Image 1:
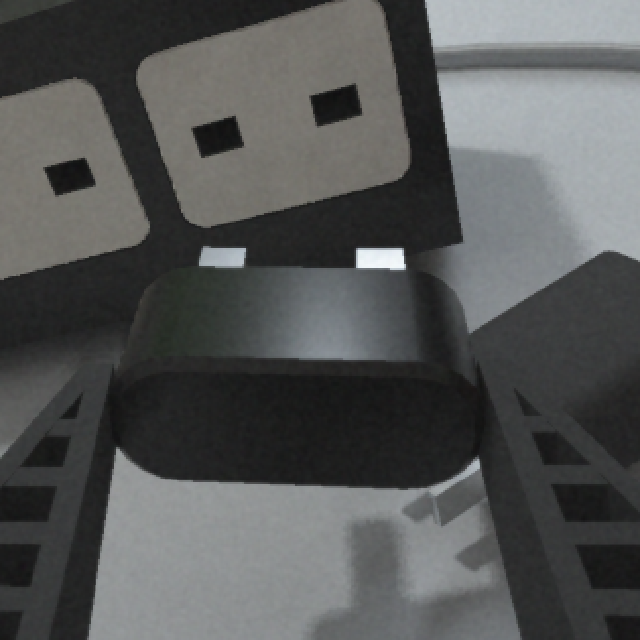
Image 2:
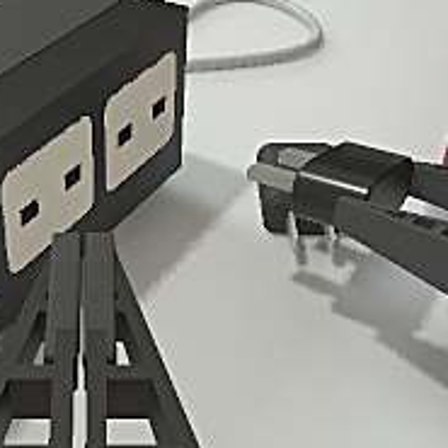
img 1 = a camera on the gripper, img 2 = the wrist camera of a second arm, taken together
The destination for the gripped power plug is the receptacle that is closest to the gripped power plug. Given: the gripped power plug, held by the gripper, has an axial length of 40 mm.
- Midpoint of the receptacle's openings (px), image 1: (276, 121)
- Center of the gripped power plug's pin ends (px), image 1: (301, 259)
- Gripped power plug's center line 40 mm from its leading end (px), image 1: (291, 430)
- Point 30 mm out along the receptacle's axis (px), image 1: (279, 199)
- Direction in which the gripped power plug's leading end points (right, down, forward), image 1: [0.11, -0.57, 0.81]
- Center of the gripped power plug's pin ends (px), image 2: (267, 162)
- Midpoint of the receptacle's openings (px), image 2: (142, 121)
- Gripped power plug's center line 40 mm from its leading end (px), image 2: (389, 195)
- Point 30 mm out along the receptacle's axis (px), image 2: (221, 146)
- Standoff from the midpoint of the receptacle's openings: 45.5 mm
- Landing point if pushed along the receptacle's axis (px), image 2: (145, 123)
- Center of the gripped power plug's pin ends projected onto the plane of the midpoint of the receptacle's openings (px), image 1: (292, 128)

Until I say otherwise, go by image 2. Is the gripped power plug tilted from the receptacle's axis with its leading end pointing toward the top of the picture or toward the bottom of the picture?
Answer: Down

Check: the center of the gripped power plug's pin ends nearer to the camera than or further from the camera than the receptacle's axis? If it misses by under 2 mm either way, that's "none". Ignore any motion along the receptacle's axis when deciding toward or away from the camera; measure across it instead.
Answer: Further

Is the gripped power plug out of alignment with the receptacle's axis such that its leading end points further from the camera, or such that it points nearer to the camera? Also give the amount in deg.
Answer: Further, 4 degrees

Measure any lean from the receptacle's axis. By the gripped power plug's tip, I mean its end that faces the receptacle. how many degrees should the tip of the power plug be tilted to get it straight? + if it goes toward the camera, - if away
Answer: +4°

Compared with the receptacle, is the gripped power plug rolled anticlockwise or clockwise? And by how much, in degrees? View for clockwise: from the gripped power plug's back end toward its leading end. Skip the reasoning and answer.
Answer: Clockwise, 14 degrees

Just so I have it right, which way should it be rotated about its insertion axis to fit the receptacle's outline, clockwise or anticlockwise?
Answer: Anticlockwise

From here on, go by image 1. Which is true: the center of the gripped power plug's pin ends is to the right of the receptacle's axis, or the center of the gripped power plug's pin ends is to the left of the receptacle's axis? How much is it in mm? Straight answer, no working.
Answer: Right, 2.8 mm

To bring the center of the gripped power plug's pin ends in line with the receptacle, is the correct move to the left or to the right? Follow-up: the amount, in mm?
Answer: Left, 2.8 mm
